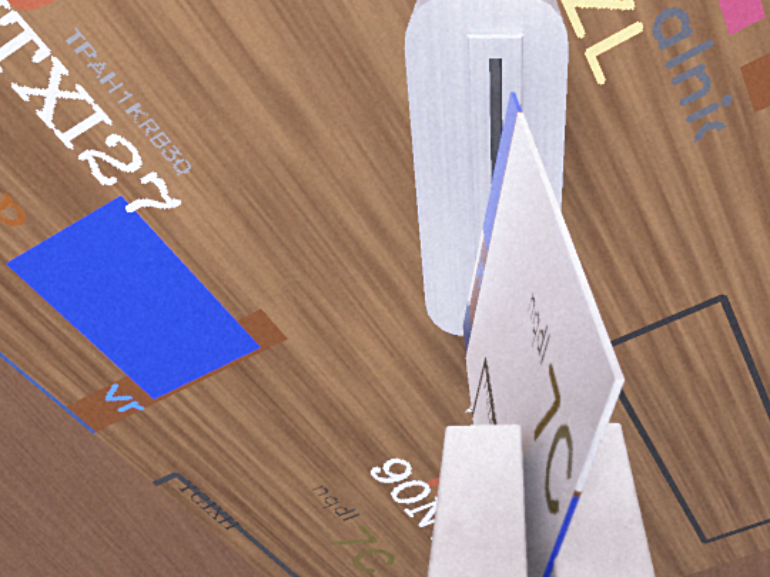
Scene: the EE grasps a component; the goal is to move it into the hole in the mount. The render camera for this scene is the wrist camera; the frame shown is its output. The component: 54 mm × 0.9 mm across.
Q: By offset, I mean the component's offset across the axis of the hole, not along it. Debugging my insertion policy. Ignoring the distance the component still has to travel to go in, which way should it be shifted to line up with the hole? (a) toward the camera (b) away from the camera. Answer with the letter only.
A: b

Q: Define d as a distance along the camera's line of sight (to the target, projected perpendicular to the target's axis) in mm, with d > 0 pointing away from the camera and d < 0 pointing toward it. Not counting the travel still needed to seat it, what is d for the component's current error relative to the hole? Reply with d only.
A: -1.1

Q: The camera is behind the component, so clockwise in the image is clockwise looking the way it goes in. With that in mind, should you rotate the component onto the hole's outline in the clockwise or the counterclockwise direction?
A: Rotate it in the counterclockwise direction.

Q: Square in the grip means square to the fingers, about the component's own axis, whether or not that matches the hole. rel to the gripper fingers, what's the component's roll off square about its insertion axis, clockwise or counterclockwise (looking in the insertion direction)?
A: clockwise

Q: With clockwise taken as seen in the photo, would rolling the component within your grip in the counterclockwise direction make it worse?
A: No

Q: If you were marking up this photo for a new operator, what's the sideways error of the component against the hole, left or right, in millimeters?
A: Left, 2.5 mm

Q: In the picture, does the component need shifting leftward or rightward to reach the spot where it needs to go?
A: It needs shifting rightward.

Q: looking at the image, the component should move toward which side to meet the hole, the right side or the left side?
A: the right side

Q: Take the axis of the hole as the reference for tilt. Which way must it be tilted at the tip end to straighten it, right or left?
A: right

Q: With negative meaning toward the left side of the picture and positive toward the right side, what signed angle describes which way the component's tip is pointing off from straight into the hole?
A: -5°
